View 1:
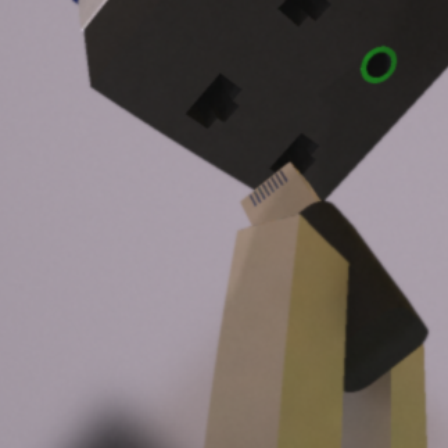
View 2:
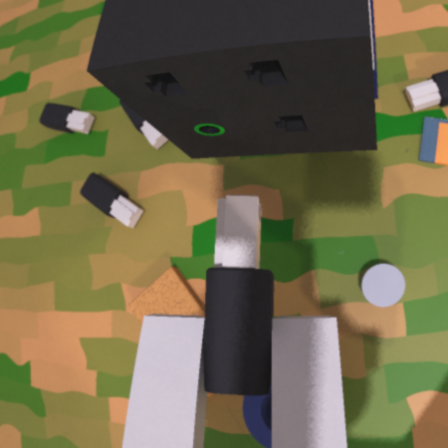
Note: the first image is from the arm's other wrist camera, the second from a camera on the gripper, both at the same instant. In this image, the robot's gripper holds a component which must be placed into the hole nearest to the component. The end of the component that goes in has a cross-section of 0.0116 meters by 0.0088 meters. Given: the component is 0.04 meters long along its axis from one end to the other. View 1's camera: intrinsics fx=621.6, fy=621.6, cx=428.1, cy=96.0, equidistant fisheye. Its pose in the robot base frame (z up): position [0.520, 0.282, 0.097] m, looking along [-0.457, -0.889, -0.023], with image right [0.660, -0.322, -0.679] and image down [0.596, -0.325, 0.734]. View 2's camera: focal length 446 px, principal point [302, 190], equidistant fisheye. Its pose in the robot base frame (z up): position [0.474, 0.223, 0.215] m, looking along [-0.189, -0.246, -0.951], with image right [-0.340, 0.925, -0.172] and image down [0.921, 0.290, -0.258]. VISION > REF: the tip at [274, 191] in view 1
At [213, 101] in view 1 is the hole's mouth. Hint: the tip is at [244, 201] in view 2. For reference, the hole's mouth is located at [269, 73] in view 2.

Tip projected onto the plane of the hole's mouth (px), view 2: [252, 76]

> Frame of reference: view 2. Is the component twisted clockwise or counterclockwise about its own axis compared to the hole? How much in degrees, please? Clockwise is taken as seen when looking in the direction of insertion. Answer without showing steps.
Clockwise, 12°

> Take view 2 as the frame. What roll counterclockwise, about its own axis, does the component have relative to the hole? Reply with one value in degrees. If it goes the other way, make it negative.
-12
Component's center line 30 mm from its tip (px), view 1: [344, 305]
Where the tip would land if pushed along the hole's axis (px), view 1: [228, 110]
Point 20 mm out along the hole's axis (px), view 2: [265, 153]
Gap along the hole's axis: 0.0308 m
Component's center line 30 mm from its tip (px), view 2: [239, 342]
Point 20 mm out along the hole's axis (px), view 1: [239, 150]

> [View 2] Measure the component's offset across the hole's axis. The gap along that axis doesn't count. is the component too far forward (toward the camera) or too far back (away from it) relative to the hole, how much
too far back, 1.5 mm

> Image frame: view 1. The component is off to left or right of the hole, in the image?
Right

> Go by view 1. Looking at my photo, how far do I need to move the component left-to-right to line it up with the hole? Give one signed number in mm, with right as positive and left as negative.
-2.0 mm
